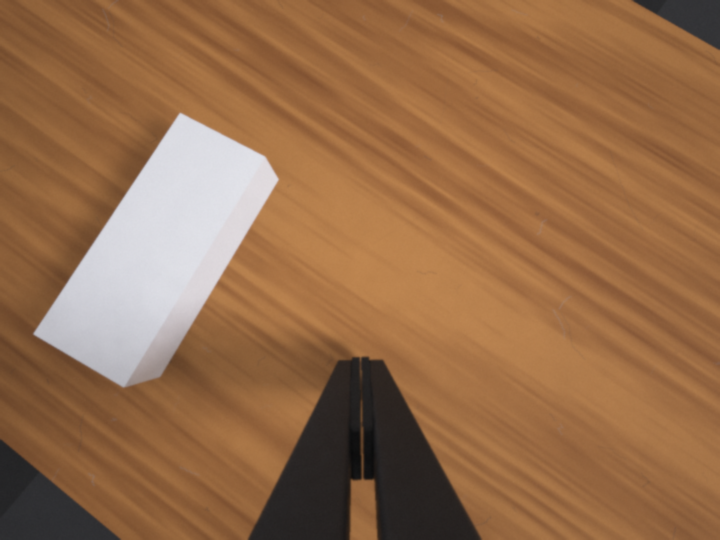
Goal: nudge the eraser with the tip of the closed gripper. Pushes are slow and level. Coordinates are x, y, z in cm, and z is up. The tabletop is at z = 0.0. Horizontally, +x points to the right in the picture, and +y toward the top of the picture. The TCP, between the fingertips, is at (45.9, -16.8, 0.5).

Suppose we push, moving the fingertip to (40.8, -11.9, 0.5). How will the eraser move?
It slides, and turns counterclockwise by about 30° (seen from above).

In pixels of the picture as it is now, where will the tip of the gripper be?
(166, 182)

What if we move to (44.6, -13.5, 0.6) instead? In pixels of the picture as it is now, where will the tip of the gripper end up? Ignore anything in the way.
(311, 241)
